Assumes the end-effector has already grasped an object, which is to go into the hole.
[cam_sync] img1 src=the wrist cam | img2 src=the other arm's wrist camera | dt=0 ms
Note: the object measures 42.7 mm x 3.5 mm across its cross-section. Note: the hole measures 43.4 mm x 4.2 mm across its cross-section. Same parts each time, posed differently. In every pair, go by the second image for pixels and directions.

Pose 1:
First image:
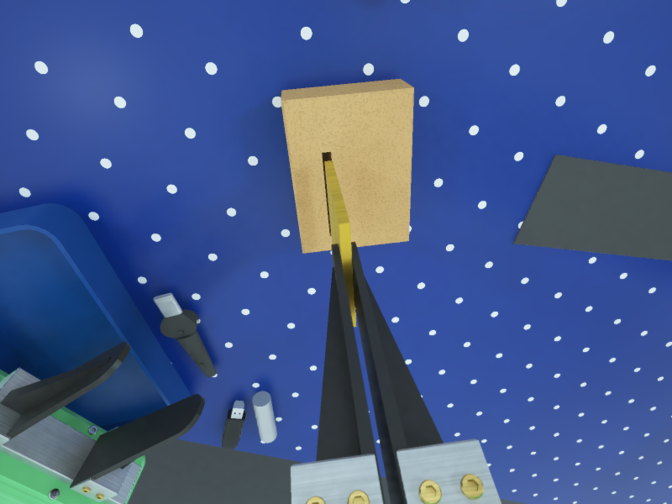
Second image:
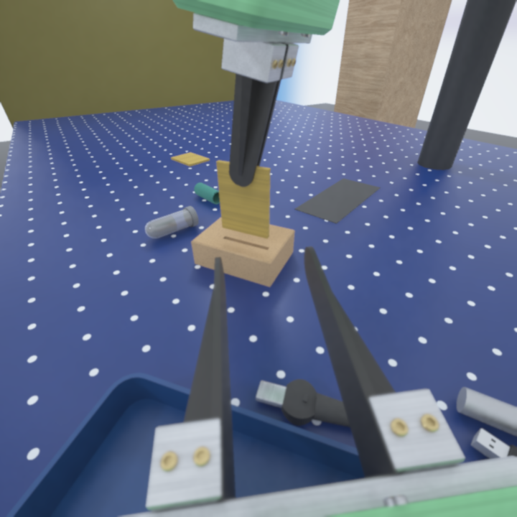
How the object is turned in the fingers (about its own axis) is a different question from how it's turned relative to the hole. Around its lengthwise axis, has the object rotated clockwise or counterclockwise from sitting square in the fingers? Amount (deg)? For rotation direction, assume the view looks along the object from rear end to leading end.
0°
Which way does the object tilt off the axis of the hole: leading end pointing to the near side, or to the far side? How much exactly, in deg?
0°
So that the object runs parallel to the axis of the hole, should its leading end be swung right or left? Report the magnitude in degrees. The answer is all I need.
0°
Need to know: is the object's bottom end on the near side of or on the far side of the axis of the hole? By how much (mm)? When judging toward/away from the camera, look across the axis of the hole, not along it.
0.0 mm
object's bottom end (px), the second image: [245, 232]

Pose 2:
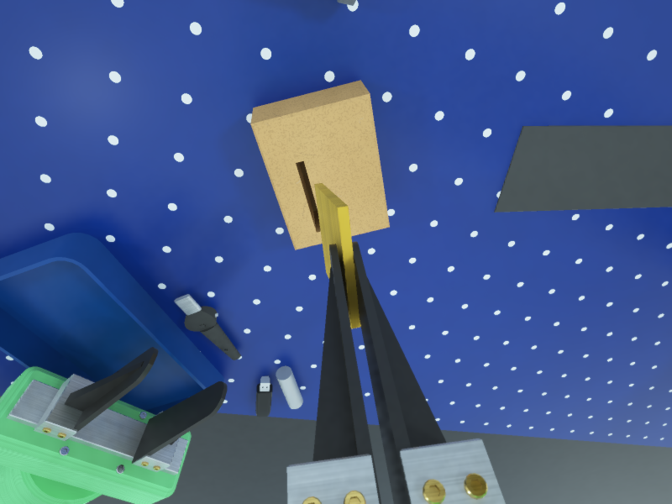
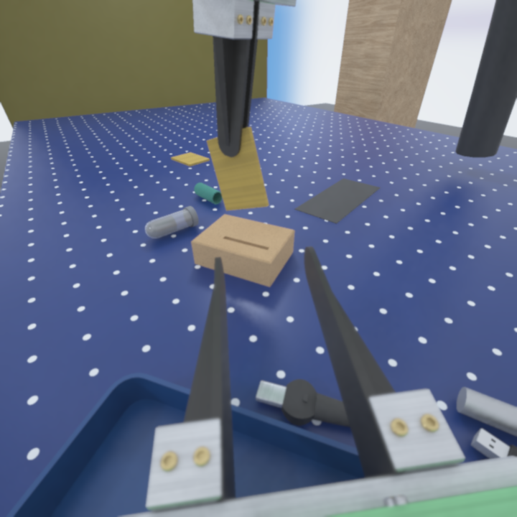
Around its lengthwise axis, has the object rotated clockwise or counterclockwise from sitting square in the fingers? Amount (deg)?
counterclockwise, 1°
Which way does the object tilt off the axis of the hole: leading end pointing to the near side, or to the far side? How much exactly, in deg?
near side, 16°
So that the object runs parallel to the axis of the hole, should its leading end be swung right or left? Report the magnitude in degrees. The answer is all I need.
left, 12°
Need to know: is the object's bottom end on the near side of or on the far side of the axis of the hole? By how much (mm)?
far side, 4.0 mm
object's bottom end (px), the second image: [246, 208]

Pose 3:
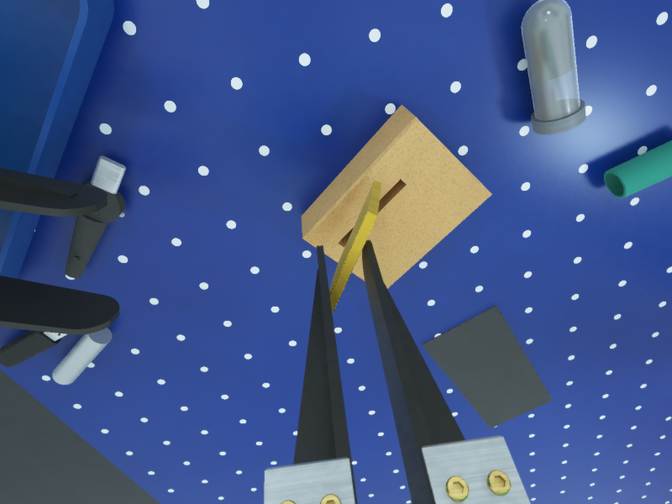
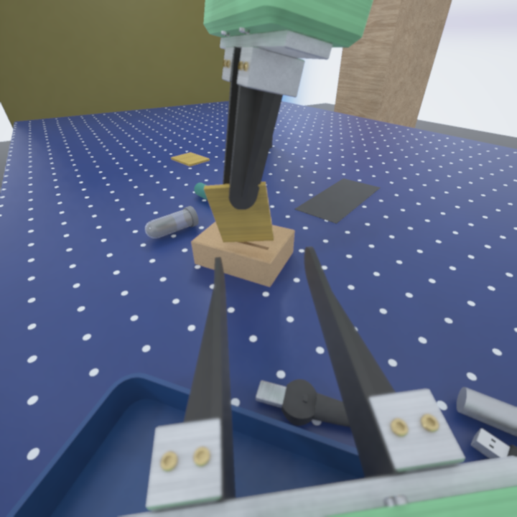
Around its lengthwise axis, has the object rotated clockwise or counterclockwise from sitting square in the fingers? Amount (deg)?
clockwise, 27°
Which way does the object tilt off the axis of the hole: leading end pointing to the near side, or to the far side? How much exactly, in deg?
far side, 16°
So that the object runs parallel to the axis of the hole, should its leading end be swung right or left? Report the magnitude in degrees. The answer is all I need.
left, 9°
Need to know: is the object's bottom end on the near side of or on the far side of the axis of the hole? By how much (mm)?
near side, 6.2 mm
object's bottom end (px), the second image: [248, 240]

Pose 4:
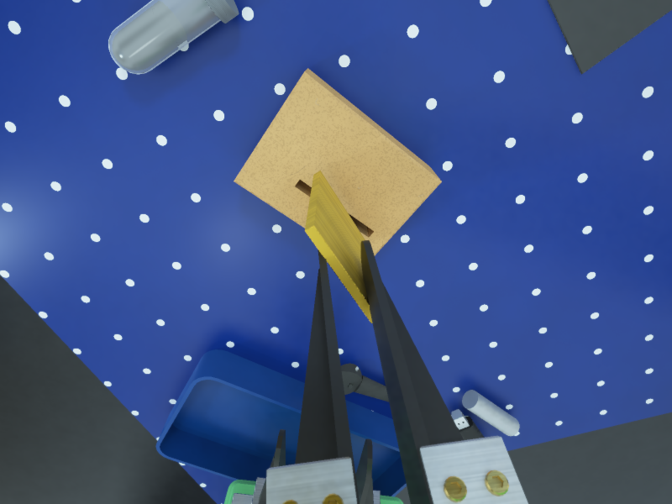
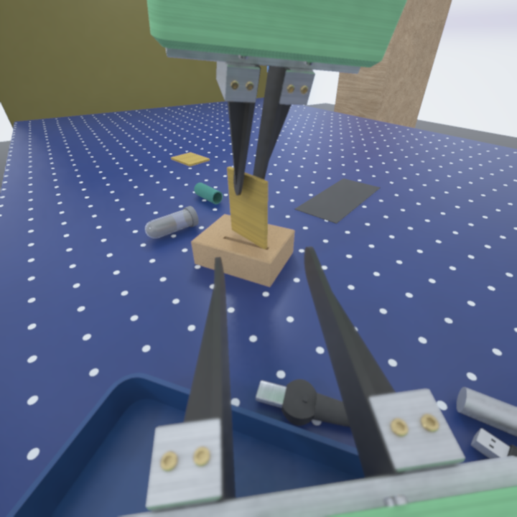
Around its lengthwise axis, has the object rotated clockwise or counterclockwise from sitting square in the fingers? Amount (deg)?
counterclockwise, 27°
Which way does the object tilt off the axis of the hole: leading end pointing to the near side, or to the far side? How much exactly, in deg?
far side, 1°
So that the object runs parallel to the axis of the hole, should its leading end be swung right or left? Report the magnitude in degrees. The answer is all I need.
0°
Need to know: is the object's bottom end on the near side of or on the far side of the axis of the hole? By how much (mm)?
far side, 1.2 mm
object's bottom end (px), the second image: [248, 238]

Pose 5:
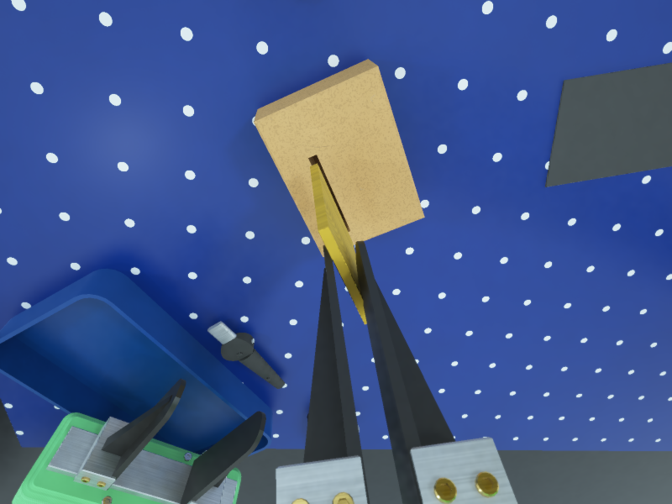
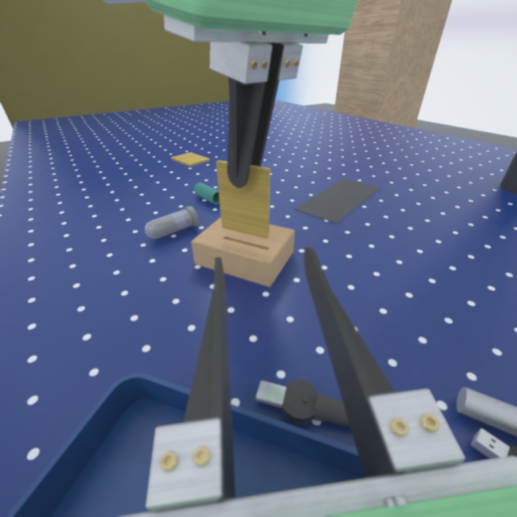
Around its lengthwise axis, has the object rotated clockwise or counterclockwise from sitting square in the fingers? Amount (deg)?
counterclockwise, 18°
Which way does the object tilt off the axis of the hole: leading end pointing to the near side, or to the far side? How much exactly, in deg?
0°
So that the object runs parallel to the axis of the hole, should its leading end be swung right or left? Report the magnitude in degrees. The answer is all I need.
0°
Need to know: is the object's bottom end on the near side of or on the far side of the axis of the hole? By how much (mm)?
far side, 0.1 mm
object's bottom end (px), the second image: [244, 232]

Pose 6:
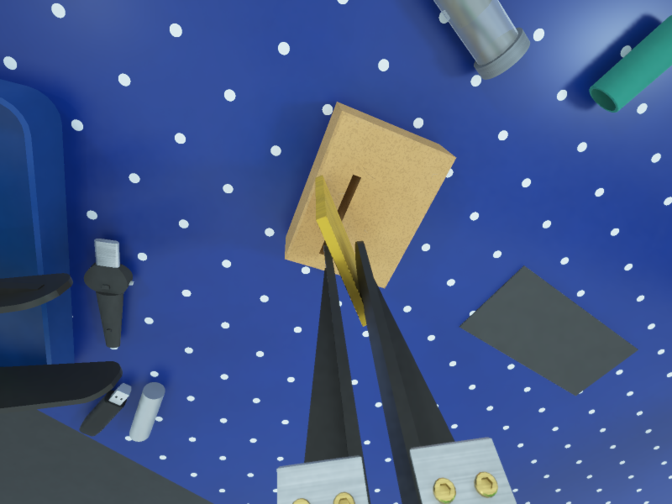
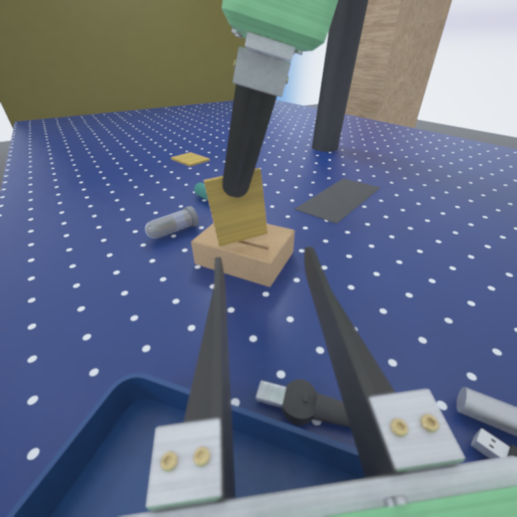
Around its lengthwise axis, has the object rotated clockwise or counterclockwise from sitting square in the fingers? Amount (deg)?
counterclockwise, 16°
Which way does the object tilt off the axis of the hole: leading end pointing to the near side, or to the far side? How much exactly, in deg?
far side, 1°
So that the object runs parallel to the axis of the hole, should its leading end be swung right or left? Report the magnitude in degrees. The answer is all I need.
left, 6°
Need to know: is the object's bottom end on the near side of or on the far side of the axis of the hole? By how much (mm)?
near side, 1.5 mm
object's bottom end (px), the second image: [243, 239]
